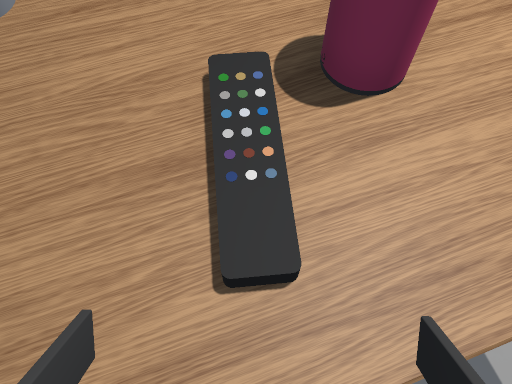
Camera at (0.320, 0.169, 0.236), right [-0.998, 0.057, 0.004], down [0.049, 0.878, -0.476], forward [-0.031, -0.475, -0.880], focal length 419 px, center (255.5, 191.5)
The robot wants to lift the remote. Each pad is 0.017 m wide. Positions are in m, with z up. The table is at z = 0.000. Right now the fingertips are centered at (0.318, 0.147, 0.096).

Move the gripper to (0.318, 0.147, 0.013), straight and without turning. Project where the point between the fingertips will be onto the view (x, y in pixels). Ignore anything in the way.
(255, 365)

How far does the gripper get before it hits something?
All the way
